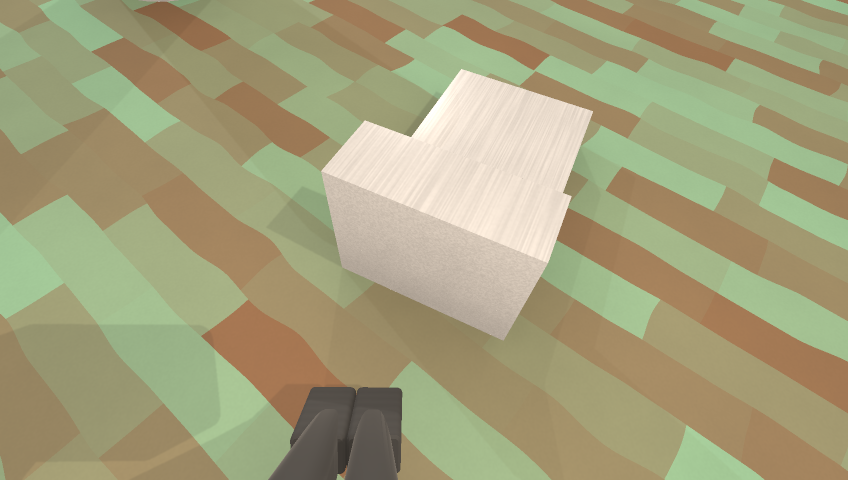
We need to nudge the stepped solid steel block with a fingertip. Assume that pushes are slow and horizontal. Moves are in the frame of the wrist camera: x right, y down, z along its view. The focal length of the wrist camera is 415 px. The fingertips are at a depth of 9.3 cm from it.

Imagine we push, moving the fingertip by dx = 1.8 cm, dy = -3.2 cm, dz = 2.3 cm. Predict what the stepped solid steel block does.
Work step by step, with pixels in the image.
The push goes from (356, 402) to (432, 255).
In the image, it goes mostly up.
The center of mass is at (470, 190).
The push's line passes through the center of mass.
Pushing up, through the center of mass, slides it with almost no turn.
Answer: It slides along with almost no turn.
